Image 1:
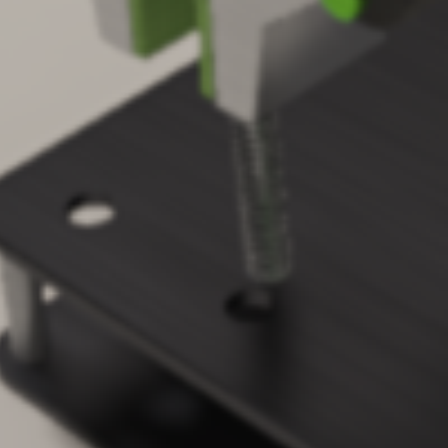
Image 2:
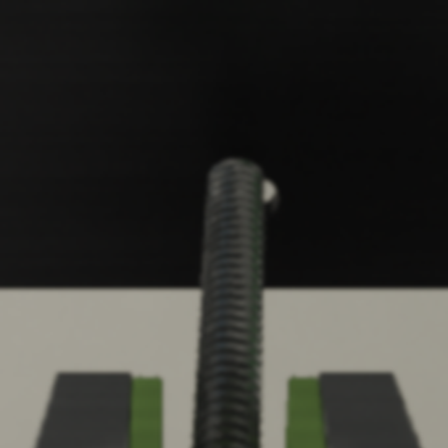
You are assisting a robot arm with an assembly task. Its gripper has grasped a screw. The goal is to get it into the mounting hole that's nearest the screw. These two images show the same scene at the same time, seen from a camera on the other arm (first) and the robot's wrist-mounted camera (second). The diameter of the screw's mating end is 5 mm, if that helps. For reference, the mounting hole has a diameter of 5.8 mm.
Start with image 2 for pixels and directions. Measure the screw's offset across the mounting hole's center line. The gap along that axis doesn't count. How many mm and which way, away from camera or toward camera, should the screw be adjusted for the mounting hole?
4 mm away from the camera.
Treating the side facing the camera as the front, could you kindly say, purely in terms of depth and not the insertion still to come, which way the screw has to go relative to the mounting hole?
Toward the back
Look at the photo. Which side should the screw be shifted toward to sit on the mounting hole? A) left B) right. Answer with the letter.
B
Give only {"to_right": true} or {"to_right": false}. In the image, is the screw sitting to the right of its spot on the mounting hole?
{"to_right": false}
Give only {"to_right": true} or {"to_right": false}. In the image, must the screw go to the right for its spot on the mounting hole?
{"to_right": true}
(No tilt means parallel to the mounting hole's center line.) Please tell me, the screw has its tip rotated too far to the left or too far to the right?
Too far to the right.
